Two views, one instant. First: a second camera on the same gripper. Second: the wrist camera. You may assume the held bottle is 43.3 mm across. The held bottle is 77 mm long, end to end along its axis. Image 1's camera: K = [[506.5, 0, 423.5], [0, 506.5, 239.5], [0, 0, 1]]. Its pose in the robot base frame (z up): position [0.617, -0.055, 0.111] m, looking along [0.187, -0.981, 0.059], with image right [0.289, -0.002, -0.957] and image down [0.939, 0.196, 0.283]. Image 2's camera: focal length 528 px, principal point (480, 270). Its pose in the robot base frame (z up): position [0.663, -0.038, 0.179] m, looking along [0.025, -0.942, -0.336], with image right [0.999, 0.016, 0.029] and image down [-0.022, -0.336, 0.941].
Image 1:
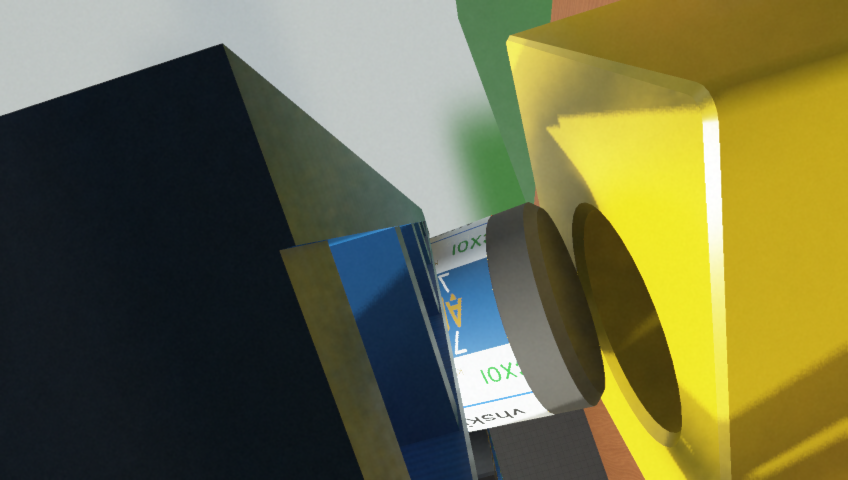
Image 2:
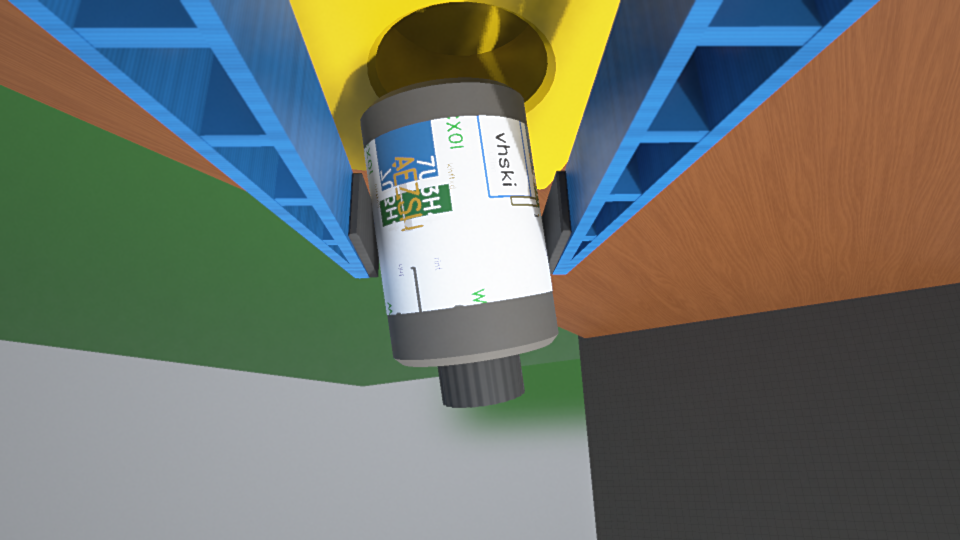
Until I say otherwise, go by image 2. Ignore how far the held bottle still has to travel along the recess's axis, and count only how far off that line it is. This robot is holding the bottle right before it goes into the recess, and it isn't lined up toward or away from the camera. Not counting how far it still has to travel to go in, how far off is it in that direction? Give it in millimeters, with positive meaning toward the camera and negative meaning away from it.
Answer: -4.4 mm
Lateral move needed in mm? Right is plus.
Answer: 5.4 mm
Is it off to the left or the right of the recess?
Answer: left
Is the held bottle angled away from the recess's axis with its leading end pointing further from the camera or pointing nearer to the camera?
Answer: Nearer
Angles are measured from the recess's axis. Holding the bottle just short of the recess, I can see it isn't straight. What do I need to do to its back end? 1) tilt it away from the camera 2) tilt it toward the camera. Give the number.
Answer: 2
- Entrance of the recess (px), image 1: (616, 319)
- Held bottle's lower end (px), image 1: (572, 296)
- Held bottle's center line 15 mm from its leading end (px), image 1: (505, 315)
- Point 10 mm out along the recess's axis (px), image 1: (568, 333)
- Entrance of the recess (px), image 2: (462, 77)
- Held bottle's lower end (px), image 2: (441, 108)
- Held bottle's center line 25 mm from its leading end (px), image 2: (455, 201)
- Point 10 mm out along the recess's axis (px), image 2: (462, 109)
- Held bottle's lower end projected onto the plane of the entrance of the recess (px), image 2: (441, 88)
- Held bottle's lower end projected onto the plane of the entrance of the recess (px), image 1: (603, 287)
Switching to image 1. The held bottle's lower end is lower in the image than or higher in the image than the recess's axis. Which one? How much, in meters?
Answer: 0.0068 m higher
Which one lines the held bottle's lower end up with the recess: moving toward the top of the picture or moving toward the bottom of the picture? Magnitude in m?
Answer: 0.0068 m down
